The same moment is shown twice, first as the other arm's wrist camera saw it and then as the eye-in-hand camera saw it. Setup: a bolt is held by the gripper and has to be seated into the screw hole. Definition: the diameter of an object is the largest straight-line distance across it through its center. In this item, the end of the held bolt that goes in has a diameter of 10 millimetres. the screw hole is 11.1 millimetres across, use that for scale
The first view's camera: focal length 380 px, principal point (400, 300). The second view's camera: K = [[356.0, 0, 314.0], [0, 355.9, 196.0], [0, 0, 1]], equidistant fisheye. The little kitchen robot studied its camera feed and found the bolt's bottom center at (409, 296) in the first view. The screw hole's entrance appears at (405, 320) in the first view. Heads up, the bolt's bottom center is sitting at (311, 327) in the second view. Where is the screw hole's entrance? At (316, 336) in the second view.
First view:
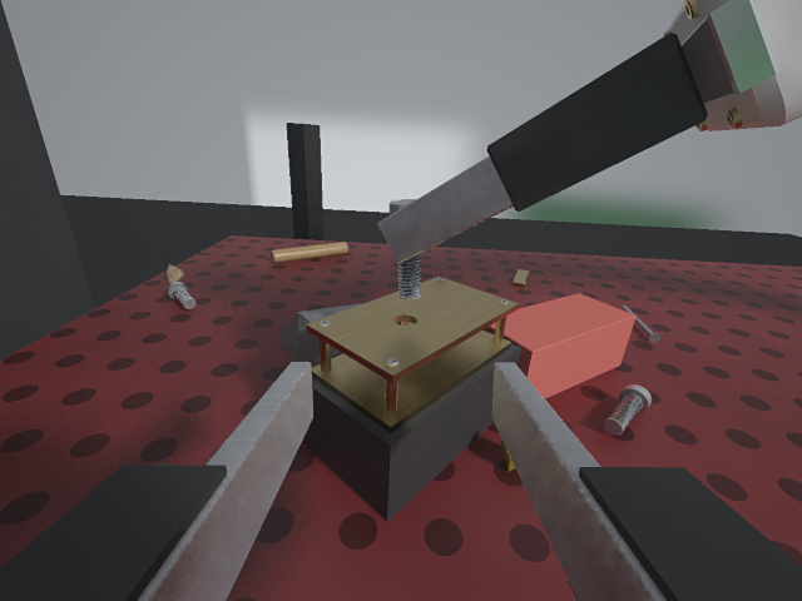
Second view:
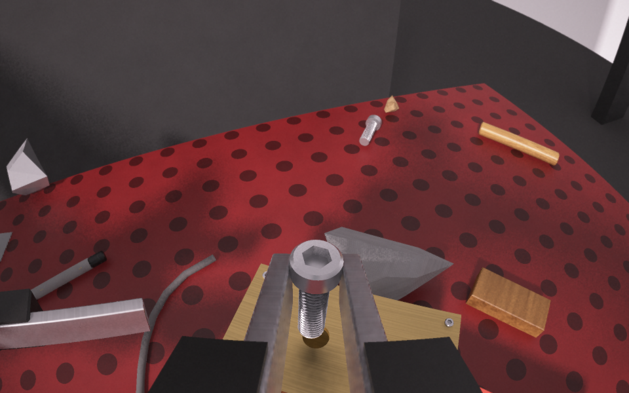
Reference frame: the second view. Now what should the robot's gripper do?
Tilt the bolt's top 2° left and 5° closer to the camera, pivoting on its bottom. Move the bolt 1.9 mm right and 2.2 mm farther from the camera. Then push it straight in.
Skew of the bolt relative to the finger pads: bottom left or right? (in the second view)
left
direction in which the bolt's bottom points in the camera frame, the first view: [0.02, 0.94, 0.33]
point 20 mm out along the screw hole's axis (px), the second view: (316, 314)
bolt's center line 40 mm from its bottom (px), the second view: (316, 258)
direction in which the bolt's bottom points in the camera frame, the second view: [-0.05, 0.77, 0.63]
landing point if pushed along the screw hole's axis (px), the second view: (311, 340)
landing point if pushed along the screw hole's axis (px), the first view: (408, 323)
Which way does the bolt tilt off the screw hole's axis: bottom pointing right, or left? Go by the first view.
right
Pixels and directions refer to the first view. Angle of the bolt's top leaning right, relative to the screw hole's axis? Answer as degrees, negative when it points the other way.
-4
